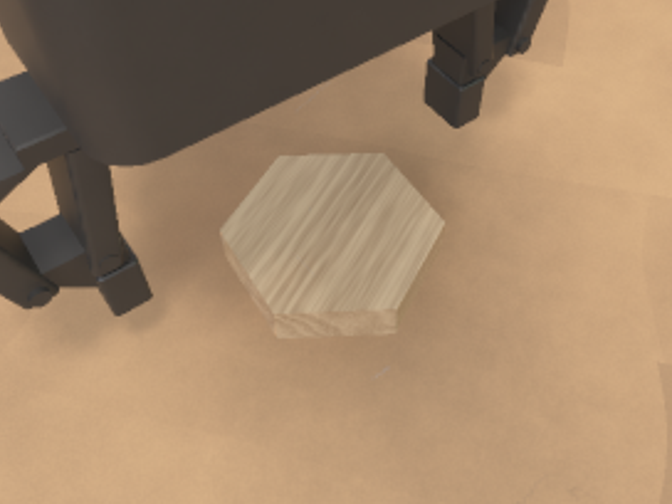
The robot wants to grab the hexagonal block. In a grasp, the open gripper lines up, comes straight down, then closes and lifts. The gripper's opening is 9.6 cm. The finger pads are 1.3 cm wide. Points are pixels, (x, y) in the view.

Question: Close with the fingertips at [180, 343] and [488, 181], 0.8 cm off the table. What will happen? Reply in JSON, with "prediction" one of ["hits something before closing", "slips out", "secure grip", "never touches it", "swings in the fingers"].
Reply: {"prediction": "secure grip"}
